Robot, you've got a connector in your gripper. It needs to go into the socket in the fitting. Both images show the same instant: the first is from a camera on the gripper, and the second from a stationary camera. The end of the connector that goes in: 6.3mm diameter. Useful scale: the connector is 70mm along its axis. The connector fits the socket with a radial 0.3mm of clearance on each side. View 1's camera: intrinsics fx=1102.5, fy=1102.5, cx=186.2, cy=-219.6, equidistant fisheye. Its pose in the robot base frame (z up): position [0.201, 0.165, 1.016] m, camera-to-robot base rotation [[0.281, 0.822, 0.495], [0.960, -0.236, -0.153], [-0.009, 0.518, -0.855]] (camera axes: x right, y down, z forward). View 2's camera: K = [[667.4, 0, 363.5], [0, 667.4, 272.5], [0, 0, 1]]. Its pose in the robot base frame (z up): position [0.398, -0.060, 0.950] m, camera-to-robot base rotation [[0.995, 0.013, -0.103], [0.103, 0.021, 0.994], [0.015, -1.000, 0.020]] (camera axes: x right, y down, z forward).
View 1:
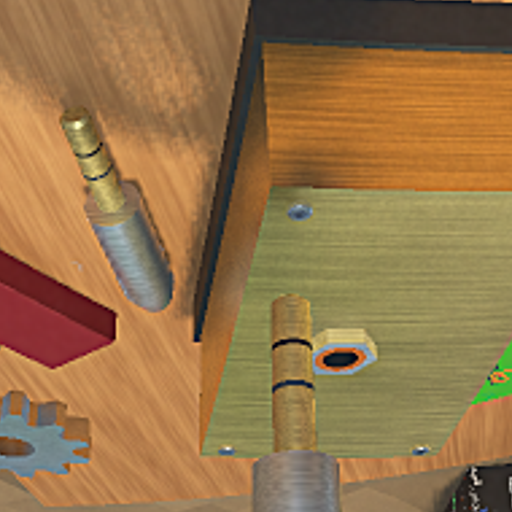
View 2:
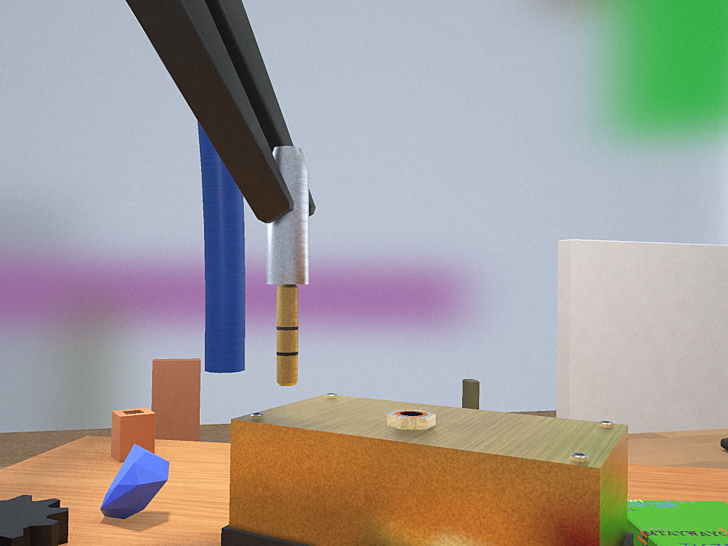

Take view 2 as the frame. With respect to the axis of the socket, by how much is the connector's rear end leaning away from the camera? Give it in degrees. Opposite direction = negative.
-1
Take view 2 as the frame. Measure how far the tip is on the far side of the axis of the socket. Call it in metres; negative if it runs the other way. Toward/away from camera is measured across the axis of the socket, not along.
0.002
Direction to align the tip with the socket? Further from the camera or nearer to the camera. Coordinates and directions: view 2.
Nearer
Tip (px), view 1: (289, 301)
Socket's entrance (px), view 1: (340, 359)
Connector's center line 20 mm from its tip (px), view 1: (293, 408)
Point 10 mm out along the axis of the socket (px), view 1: (344, 404)
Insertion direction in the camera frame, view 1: [0.01, -0.52, 0.86]
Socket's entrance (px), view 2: (411, 413)
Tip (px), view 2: (287, 384)
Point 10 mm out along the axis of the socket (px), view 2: (411, 379)
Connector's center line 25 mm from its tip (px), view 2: (287, 300)
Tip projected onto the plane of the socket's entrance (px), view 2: (286, 410)
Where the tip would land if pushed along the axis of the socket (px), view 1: (287, 262)
